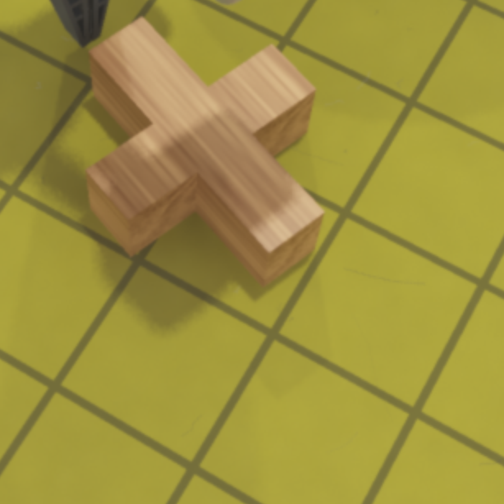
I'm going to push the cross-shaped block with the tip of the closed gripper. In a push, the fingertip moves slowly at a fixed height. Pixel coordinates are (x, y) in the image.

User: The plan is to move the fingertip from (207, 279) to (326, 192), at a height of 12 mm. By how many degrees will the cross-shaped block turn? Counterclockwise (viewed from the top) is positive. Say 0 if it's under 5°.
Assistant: 41
